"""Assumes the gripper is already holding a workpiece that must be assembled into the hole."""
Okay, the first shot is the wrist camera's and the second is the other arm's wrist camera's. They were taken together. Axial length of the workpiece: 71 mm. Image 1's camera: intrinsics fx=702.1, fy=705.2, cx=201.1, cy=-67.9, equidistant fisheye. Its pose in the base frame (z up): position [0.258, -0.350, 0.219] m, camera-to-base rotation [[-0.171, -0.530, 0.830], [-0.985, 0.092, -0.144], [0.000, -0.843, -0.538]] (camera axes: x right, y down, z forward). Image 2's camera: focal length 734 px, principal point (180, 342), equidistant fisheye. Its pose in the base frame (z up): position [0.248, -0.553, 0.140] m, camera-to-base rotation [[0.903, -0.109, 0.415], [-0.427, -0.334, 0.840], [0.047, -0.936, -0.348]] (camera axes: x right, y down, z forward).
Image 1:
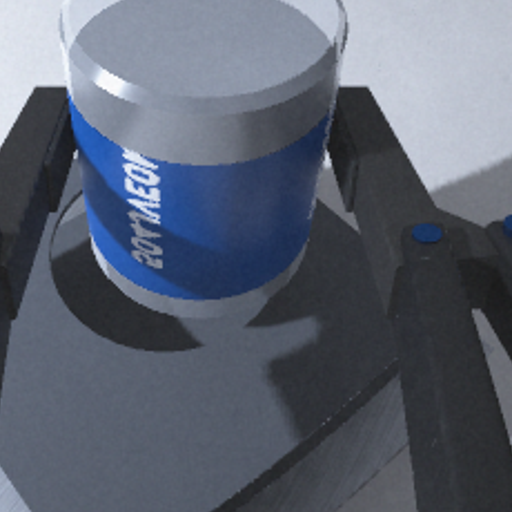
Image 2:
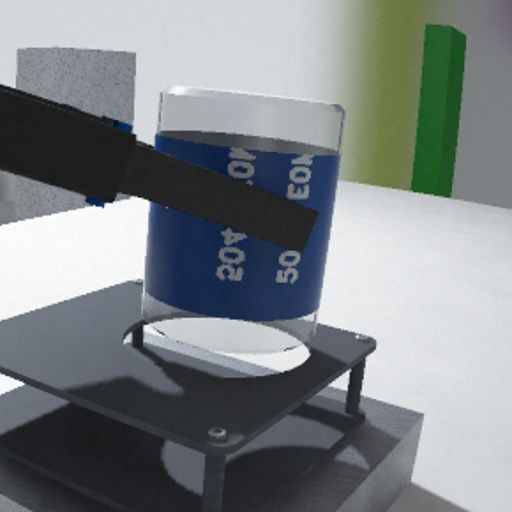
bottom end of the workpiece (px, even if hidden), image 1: (199, 229)
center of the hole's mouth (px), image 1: (165, 247)
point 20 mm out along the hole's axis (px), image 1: (162, 203)
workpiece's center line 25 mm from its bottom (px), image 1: (200, 165)
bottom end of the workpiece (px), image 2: (228, 323)
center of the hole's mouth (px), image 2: (217, 340)
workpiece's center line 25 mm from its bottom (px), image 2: (237, 245)
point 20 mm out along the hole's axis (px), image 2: (221, 281)
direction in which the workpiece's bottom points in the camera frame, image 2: [-0.09, 0.93, 0.35]
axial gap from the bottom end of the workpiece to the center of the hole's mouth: 8.7 mm
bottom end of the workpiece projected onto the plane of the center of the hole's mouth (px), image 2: (226, 350)
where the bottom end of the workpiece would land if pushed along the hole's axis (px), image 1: (199, 247)
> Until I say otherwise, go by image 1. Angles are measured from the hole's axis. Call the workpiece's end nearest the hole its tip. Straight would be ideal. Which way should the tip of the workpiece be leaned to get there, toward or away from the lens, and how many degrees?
Away from the lens, 2.2°
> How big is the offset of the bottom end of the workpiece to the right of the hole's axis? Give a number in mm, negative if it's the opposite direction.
8.8
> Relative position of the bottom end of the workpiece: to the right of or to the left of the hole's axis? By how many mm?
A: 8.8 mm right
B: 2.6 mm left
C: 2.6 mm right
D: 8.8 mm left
A
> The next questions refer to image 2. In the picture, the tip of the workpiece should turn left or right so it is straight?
right
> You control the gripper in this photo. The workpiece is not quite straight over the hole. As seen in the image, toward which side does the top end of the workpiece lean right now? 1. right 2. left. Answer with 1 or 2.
1
